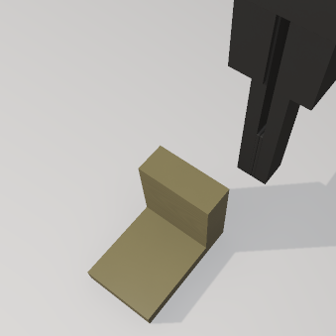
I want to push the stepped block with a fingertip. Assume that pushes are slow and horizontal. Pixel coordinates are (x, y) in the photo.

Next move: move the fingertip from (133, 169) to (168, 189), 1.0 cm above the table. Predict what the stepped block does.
It slides, and turns clockwise by about 15° (seen from above).
